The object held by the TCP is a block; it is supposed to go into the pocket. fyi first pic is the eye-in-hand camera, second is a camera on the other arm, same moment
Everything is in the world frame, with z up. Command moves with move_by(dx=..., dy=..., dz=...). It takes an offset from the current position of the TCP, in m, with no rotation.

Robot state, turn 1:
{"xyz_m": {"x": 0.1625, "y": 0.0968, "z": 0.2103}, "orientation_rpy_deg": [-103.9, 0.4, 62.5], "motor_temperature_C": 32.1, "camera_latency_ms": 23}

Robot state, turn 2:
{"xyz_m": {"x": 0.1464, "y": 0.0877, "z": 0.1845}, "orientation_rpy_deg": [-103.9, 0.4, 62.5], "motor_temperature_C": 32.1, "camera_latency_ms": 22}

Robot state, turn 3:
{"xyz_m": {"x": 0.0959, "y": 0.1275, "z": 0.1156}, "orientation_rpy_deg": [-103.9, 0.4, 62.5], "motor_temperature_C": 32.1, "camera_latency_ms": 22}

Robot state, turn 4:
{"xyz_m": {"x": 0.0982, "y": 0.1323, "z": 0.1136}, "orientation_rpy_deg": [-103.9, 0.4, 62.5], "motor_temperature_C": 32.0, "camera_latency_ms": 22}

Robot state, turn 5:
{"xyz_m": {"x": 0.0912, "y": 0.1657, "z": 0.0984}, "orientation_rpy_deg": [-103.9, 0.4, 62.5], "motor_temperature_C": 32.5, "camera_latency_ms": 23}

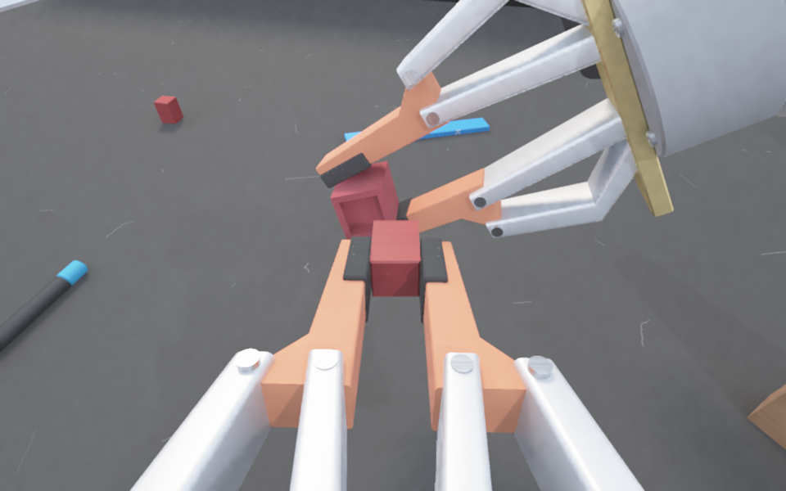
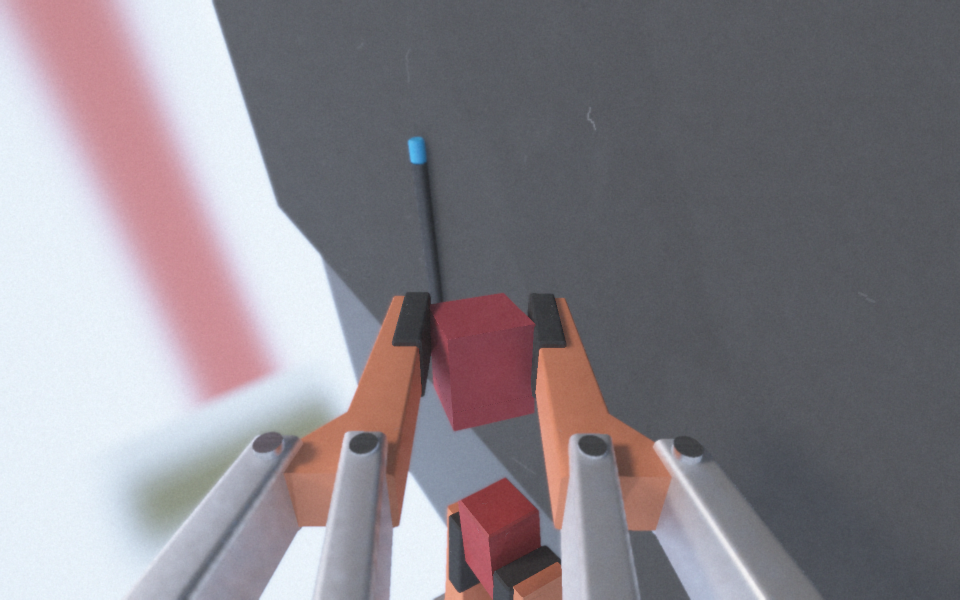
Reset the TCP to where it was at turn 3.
move_by(dx=0.0047, dy=-0.0382, dz=0.0172)
